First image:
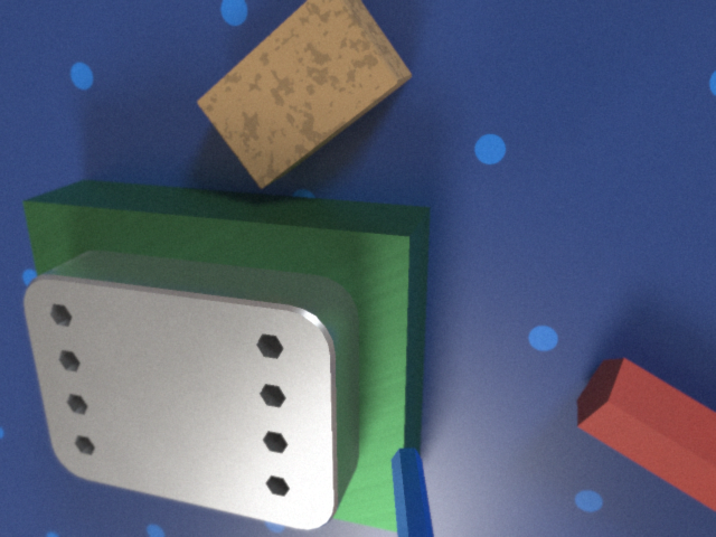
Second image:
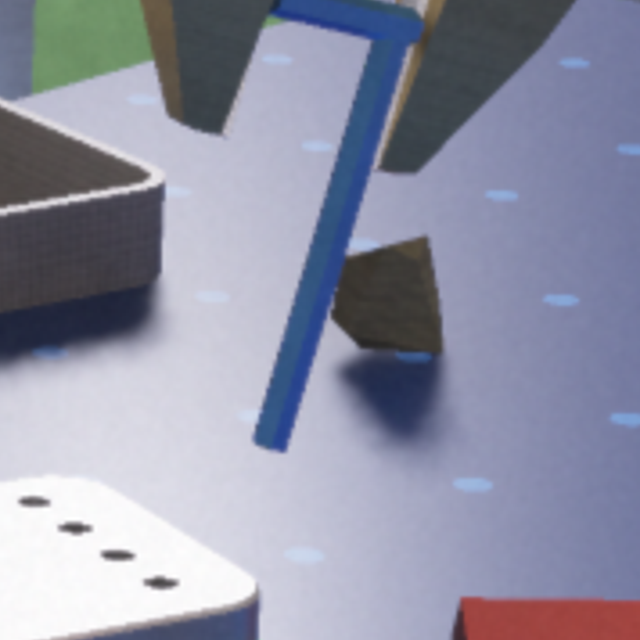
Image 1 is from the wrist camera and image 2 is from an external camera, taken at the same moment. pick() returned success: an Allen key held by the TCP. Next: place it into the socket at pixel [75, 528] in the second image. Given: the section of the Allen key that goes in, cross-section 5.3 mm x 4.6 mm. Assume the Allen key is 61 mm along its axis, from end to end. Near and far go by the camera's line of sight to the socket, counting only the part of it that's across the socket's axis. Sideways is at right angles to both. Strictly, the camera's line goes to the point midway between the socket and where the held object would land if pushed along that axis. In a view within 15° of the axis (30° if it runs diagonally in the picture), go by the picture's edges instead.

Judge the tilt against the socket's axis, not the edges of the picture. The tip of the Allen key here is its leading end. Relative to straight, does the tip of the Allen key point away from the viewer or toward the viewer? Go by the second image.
toward
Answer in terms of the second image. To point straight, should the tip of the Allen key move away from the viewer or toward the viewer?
away
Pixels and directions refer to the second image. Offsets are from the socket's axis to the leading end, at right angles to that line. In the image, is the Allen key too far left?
No
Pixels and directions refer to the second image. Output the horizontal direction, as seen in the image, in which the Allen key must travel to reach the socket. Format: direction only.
left
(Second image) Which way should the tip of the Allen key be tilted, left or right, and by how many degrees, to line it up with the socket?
Right, 13.5 degrees
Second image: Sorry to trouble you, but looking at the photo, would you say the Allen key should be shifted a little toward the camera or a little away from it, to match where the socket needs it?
toward
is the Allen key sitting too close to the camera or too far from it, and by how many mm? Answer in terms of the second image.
too far from the camera, 13.1 mm
